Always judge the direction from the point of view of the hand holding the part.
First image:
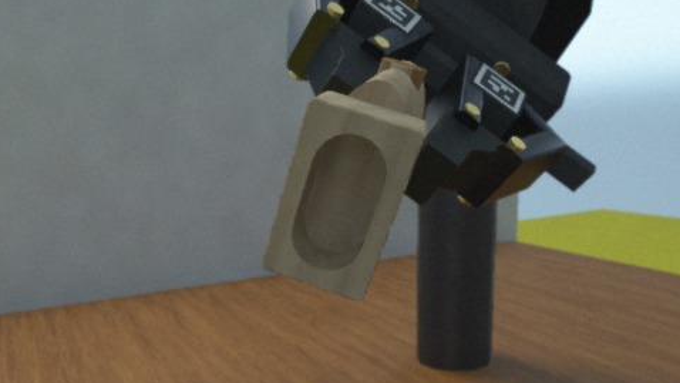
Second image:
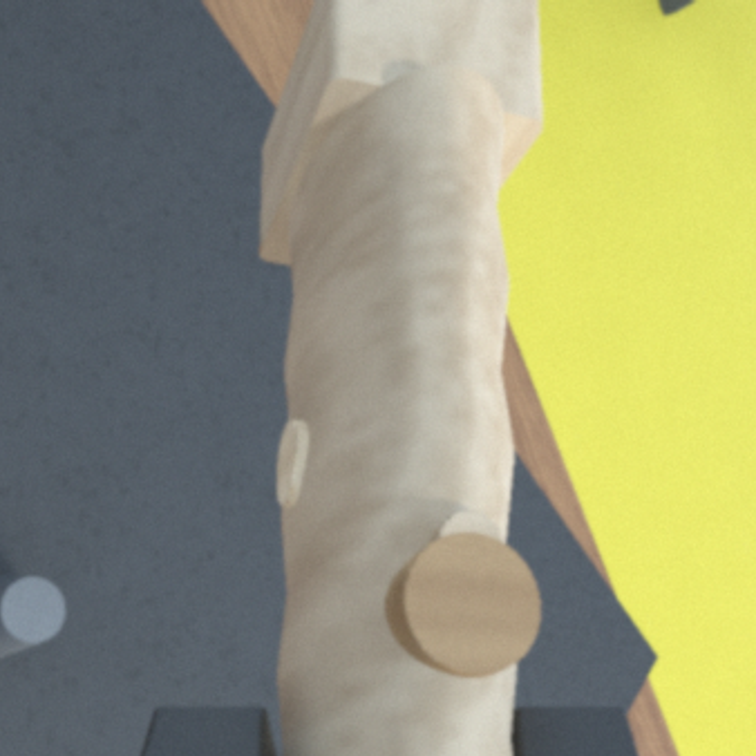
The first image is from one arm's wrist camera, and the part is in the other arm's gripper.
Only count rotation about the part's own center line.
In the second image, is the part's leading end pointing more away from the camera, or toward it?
Away

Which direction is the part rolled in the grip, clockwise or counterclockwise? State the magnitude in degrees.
Clockwise, 18.0°
